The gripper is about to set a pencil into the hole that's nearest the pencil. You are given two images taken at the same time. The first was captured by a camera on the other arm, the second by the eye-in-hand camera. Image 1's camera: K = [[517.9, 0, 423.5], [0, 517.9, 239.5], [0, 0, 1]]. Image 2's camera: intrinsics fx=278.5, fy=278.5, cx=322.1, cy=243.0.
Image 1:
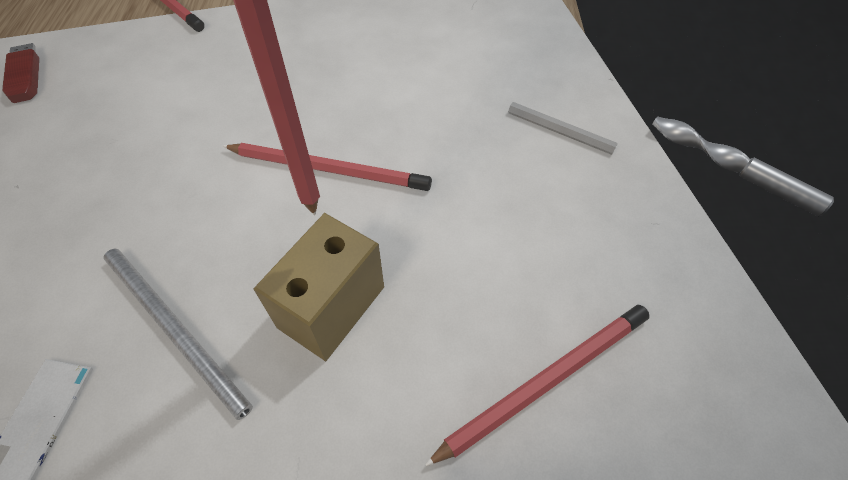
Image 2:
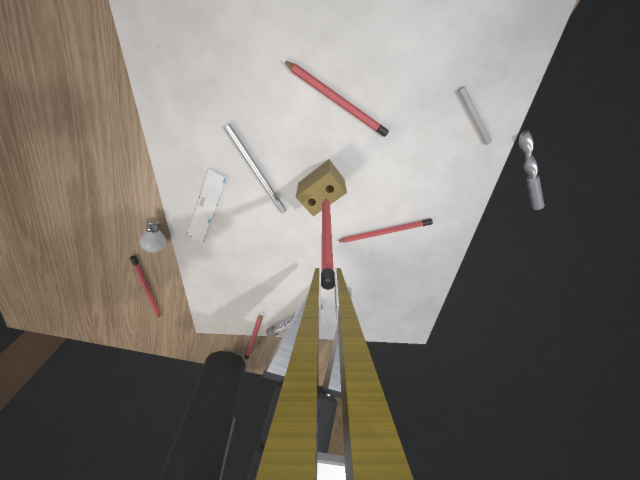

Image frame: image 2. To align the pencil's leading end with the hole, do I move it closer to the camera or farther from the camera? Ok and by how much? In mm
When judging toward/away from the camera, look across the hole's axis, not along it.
0.4 mm farther
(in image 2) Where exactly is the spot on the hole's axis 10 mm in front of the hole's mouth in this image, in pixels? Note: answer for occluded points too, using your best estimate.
[330, 193]
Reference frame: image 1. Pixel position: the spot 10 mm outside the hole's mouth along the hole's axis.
[331, 232]
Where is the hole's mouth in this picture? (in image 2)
[329, 189]
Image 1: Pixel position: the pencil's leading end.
[314, 214]
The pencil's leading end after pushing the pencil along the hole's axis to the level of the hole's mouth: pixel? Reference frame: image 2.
[325, 188]
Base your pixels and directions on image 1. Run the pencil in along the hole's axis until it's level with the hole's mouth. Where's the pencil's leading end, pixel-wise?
[324, 247]
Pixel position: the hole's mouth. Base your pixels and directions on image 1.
[334, 245]
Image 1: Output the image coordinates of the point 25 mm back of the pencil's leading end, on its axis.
[301, 171]
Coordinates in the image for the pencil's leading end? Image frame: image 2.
[325, 198]
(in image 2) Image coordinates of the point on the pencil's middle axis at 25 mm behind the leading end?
[326, 210]
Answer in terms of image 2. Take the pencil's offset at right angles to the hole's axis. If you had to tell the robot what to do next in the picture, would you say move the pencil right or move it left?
I'd say move it right.
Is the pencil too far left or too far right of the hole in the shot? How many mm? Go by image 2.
Left, 4.3 mm
